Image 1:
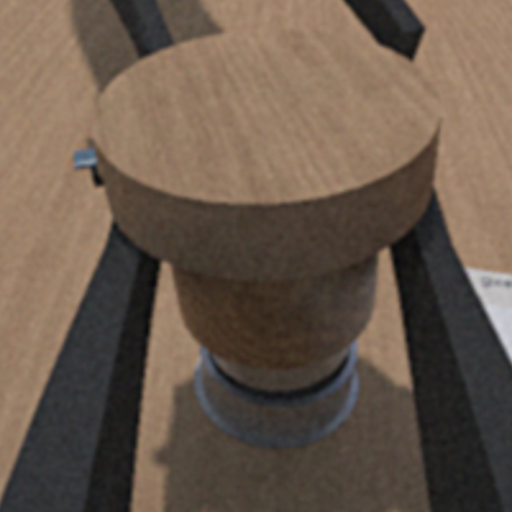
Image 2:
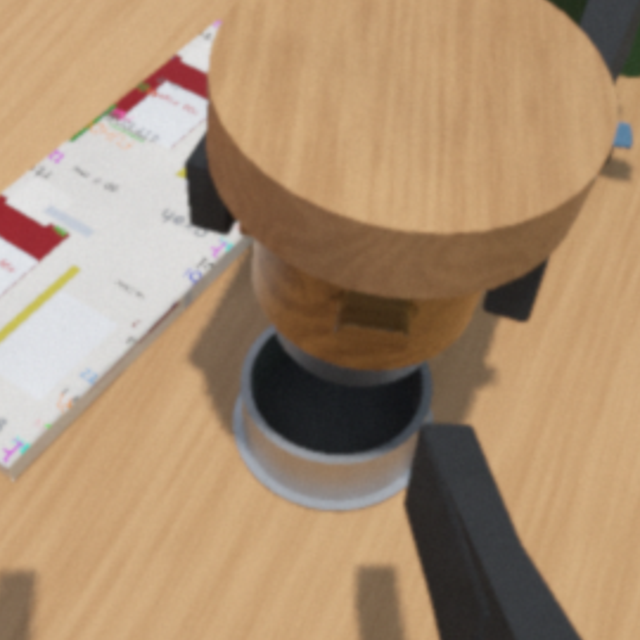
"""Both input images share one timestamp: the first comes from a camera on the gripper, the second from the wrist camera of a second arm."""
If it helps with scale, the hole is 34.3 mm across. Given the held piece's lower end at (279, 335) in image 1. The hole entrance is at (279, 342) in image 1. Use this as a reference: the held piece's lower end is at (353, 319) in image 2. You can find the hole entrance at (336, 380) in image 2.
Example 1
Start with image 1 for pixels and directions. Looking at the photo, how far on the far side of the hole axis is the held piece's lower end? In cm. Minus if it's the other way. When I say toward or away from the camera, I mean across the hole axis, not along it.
-0.71
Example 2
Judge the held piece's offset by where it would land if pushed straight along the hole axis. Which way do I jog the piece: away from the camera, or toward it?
away
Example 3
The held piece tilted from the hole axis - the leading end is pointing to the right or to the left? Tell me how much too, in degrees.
5.2 degrees right
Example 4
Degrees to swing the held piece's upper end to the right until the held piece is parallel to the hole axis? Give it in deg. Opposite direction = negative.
+5.2
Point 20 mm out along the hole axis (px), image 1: (283, 285)
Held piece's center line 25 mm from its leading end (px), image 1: (274, 251)
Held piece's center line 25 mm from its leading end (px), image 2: (374, 234)
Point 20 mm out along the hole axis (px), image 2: (341, 317)
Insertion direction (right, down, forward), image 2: [0.01, 0.59, 0.81]
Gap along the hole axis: 1.13 cm
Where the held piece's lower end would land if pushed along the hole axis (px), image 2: (350, 354)
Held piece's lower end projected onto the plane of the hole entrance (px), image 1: (277, 366)
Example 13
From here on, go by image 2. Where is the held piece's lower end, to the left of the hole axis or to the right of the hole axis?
Right
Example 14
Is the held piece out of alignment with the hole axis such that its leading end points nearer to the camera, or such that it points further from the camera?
Further
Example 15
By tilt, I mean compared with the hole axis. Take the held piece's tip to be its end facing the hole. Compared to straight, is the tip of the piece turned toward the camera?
No
